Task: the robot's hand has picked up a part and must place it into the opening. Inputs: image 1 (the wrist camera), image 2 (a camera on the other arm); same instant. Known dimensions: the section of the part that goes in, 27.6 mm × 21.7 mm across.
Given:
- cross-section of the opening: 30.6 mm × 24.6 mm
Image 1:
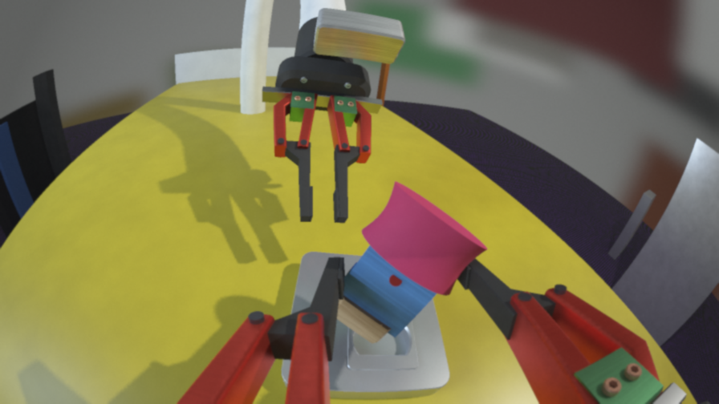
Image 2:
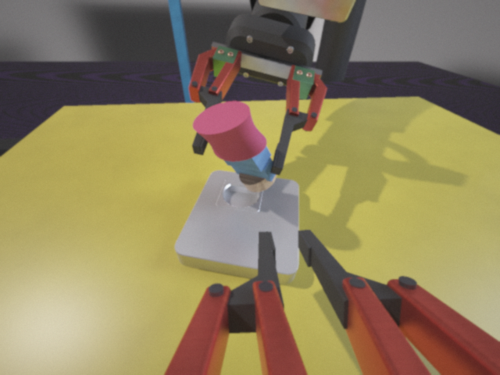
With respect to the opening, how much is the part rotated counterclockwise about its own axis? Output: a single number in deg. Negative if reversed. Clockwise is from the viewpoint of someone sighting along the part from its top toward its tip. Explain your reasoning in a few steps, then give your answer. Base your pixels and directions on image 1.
Across its tip, its midline runs from (334, 304) to (379, 337)
Matched to the opening, that would run from (332, 312) to (380, 329)
So it's rolled about 25° clockwise
=> -25
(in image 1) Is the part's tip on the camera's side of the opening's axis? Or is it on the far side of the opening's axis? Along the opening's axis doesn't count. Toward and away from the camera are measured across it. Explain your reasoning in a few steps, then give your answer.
Image 1: tip at (357, 321), opening at (382, 338)
Image 2: tip at (260, 178), opening at (241, 193)
Let g be the gap along the axis, d the offset away from image 1's camera, and s the offset to the right in image 1
s ≈ -14.4 mm
In image 1 it looks 3.0 mm out along the axis: 0.49 g + 0.87 d + 0.09 s = 3.0
In image 2 it looks 12.1 mm out along the axis: 0.72 g - 0.6 d + 0.34 s = 12.1
Solving: g = 18.9 mm, d = -5.7 mm
=> Camera's side
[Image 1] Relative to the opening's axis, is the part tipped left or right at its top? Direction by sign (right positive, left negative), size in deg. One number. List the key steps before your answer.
Tip at (357, 321)
50 mm back along its center line: (424, 239)
If it were straight, that would be at (375, 243)
The difference has a component of 46.5 px right
At about 2.76 px/mm, that's 46.5 / 2.76 = 16.8 mm
Its top leans asin(16.8 / 50) = 20° that way, so its tip points left
=> 20
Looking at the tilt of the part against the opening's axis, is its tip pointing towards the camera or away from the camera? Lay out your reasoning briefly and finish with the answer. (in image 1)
If it were straight, the part would be seen about 32° from end-on
It's seen about 55° from end-on
Its top leans 55 - 32 = 23° away from the camera, so its tip points towards the camera
=> Towards
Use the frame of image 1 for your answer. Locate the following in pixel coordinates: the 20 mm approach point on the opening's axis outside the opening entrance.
(390, 319)
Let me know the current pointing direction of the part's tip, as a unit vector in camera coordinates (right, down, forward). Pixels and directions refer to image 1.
[-0.53, 0.81, 0.25]
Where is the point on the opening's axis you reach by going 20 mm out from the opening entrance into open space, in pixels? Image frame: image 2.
(241, 175)
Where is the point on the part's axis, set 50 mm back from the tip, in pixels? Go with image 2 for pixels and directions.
(229, 132)
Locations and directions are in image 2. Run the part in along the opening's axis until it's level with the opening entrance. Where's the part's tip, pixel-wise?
(259, 195)
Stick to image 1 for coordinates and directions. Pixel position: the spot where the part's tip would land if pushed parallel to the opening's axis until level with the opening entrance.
(352, 339)
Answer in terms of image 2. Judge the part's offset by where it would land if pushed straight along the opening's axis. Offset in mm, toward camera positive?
1.2 mm
